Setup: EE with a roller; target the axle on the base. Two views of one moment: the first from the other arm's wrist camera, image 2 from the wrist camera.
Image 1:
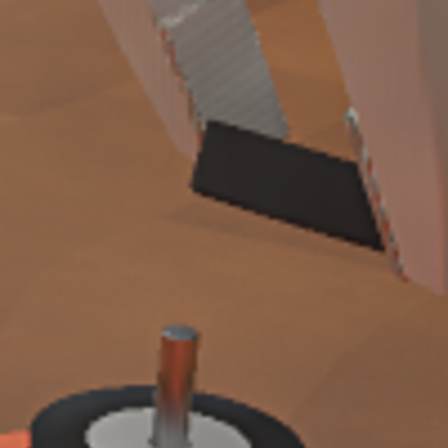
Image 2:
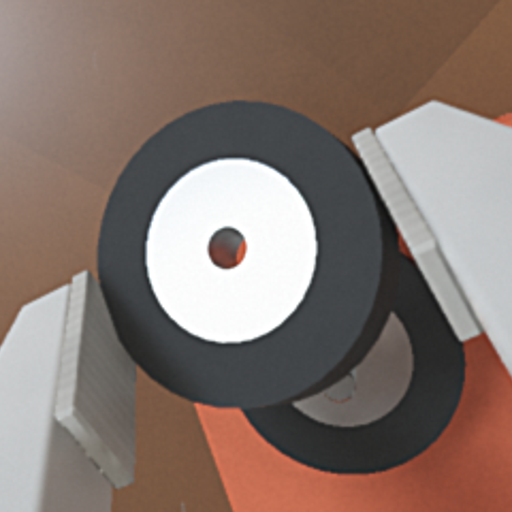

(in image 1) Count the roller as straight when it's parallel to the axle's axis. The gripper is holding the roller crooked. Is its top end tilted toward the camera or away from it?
away
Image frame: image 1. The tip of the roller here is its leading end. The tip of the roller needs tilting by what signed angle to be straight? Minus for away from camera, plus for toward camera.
-18°
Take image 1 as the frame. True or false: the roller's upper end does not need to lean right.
true
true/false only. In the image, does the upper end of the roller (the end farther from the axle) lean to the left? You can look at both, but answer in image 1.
false
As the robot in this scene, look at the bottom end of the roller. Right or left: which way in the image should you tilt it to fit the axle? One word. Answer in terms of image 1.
right
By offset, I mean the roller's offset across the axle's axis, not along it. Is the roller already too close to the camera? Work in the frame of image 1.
No
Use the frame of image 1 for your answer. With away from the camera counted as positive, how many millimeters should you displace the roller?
-12.6 mm
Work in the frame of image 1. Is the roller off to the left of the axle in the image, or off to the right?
It's off to the right.
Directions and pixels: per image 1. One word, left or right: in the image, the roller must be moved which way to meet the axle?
left
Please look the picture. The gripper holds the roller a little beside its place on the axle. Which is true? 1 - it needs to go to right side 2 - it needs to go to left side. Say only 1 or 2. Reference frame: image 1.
2
